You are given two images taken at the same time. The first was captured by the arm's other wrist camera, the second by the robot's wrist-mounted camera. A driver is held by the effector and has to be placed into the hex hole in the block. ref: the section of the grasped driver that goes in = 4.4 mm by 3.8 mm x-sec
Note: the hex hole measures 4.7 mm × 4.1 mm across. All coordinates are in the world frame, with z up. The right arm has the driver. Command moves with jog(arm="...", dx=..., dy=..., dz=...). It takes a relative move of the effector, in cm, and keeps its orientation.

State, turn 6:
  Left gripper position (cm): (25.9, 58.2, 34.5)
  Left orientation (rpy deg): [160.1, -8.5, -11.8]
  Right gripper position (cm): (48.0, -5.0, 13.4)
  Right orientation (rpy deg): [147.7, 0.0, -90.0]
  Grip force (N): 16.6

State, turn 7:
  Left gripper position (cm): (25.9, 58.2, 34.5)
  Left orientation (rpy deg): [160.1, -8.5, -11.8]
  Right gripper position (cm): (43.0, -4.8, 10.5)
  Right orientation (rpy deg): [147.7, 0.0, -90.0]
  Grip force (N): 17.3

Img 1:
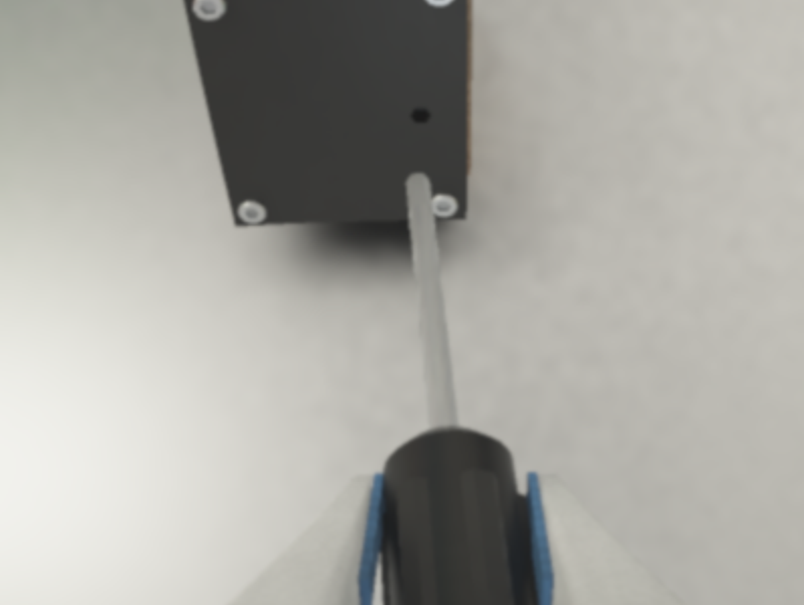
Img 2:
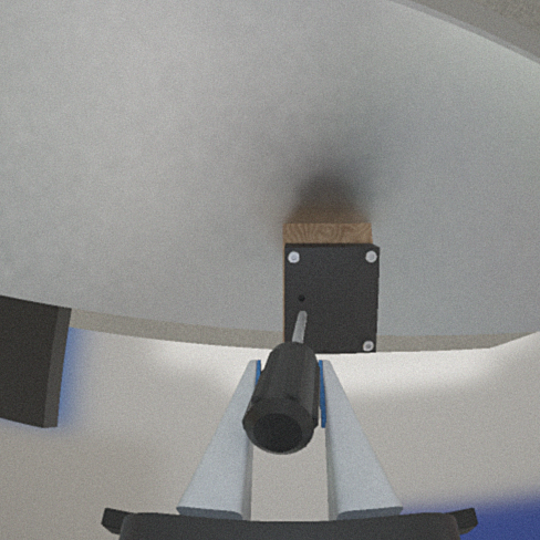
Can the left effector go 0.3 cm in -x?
jog(arm="left", dx=-0.3, dy=0.0, dz=0.0)
